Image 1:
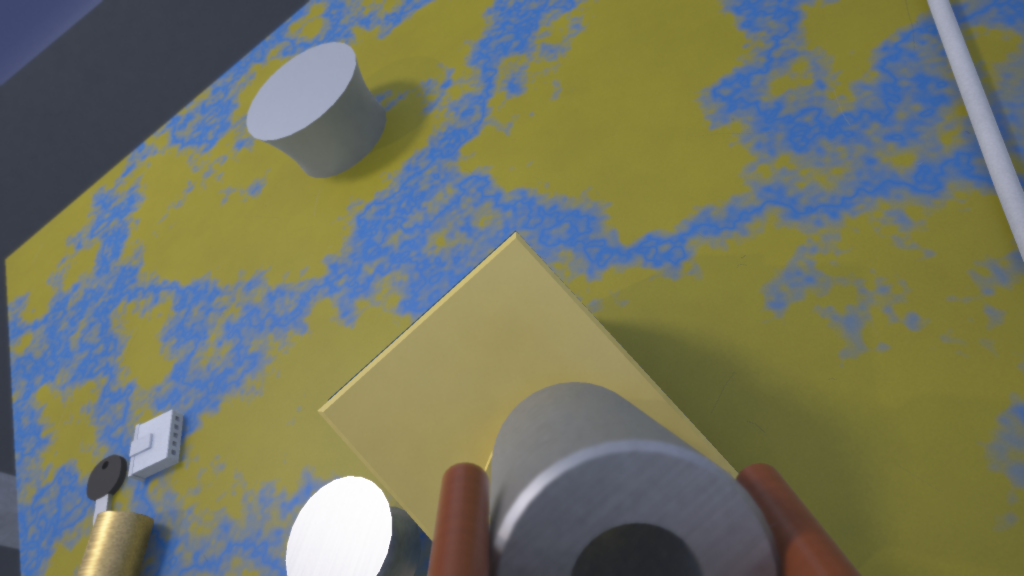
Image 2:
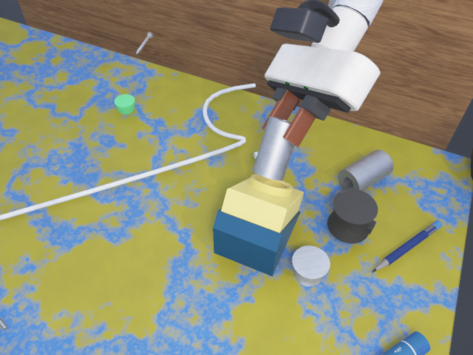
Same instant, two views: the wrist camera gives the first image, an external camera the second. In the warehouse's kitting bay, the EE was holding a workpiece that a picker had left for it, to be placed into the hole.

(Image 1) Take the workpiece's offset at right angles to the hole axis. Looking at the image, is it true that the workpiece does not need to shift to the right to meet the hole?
No
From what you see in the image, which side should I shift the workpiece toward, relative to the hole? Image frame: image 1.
The right
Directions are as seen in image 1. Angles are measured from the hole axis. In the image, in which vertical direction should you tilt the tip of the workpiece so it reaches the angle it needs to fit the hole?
Down
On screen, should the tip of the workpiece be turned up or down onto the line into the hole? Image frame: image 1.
down
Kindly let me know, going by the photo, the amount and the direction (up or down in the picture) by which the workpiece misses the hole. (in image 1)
Up, 10.8 mm
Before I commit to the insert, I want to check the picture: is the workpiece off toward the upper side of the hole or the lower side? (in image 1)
It's off toward the upper side in the picture.
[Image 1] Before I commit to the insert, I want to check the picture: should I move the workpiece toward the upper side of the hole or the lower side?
Move it toward the lower side in the picture.
